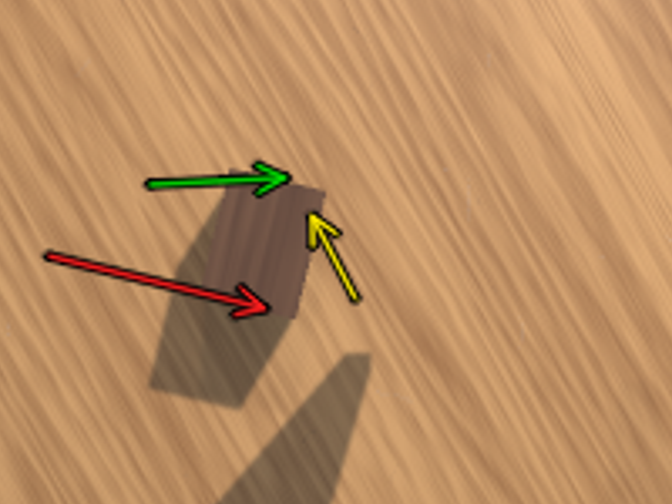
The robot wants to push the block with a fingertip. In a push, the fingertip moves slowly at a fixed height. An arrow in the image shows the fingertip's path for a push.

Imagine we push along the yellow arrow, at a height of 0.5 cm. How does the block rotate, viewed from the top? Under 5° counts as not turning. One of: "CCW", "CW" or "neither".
CCW

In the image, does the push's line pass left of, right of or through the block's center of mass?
Right of it

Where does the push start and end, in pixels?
From (355, 298) to (312, 216)
